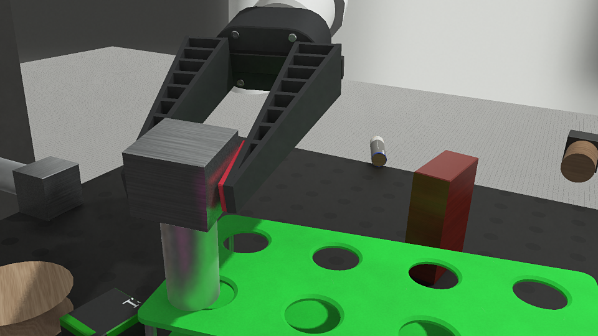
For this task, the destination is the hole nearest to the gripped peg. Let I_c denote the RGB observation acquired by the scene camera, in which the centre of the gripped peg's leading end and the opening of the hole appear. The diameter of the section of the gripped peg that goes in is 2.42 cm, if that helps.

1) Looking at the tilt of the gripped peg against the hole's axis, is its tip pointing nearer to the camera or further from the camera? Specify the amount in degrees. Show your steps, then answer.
If it were straight, the gripped peg would be seen about 55° from end-on
It's seen about 48° from end-on
Its back end leans 55 - 48 = 7° nearer to the camera, so its tip points further from the camera
Final answer: Further, 7°
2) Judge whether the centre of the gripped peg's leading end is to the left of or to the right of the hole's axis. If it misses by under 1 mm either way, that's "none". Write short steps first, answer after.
Tip at [194, 292], hole at [207, 291]
Gap along the axis ≈ 1.6 mm
Pushed straight in, it lands at [194, 295]
Its miss has a component of 13.5 px to the left
Scale that way ≈ 2.16 px/mm
Offset = 13.5 / 2.16 = 6.2 mm
Final answer: Left
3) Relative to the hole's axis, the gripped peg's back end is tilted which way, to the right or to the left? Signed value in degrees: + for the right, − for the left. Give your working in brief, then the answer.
Tip at [194, 292]
50 mm back along its center line: [187, 202]
If it were straight, that would be at [189, 195]
The difference has a component of 2.4 px to the left
At about 2.39 px/mm, that's 2.4 / 2.39 = 1.0 mm
Its back end leans asin(1.0 / 50) = 1° that way, so its tip points to the right
Final answer: -1
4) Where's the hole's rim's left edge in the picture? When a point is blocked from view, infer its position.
[180, 293]
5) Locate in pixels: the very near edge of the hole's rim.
[208, 307]
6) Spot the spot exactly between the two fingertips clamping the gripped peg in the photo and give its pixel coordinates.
[178, 193]
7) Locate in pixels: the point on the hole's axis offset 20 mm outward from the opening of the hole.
[206, 255]
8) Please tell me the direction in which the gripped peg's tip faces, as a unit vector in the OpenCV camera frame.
[-0.04, 0.87, 0.49]
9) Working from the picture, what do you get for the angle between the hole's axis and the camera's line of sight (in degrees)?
55°
